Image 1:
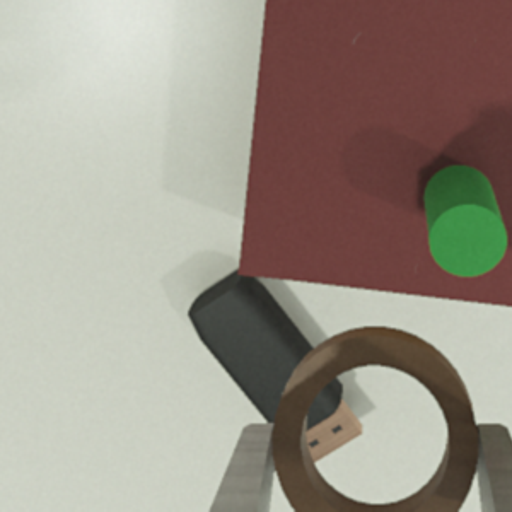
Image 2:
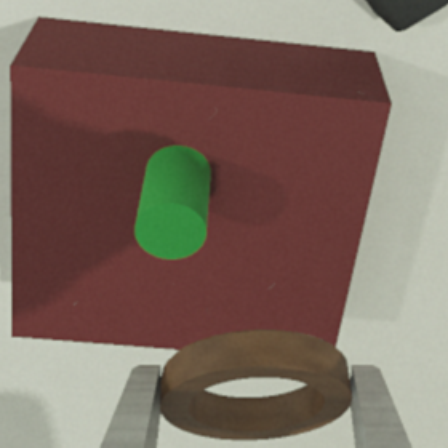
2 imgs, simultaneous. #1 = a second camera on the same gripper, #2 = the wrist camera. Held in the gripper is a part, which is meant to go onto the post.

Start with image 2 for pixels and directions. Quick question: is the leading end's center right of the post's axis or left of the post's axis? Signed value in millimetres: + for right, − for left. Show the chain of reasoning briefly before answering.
Leading end at (255, 370), post at (170, 231)
Gap along the axis ≈ 34.0 mm
Pushed straight on, it lands at (253, 197)
Its miss has a component of 80.1 px right
Scale that way ≈ 5.64 px/mm
Offset = 80.1 / 5.64 = 14.2 mm
So: 14.2
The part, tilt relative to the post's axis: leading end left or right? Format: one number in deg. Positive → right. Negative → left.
-3
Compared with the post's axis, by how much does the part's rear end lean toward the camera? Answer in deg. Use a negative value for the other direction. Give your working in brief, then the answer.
If it were straight, the part would be seen about 52° from end-on
It's seen about 69° from end-on
Its rear end leans 69 - 52 = 17° away from the camera, so its leading end points toward the camera
So: -17
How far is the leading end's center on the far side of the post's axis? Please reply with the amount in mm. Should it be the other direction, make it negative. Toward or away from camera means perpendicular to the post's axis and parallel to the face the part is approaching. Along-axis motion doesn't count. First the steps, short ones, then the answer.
Image 2: leading end at (255, 370), post at (170, 231)
Image 1: leading end at (376, 428), post at (468, 240)
Let g be the gap along the axis, d the offset away from image 2's camera, and s the offset to the right in image 2
s ≈ 14.2 mm
In image 2 it looks 16.1 mm out along the axis: 0.68 g + 0.73 d - 0.05 s = 16.1
In image 1 it looks 19.6 mm out along the axis: 0.47 g - 0.85 d - 0.25 s = 19.6
Solving: g = 33.9 mm, d = -8.5 mm
So: -8.5
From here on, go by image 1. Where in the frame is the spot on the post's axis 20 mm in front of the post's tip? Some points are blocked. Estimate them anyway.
(482, 309)
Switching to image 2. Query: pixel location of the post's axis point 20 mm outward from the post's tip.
(158, 324)
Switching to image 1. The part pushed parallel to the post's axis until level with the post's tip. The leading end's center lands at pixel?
(378, 281)
